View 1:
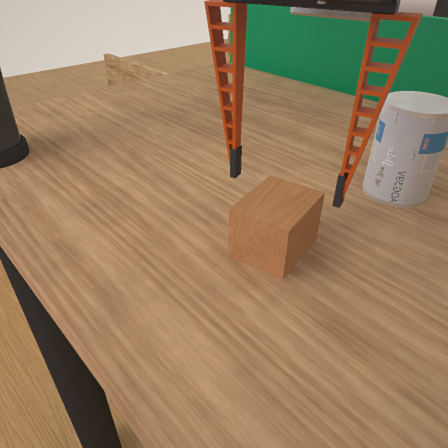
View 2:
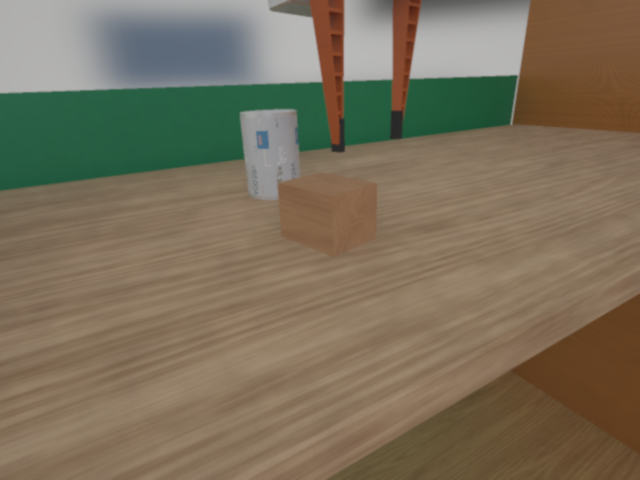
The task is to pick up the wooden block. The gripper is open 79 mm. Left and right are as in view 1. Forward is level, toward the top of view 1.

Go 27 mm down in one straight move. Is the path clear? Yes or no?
Yes
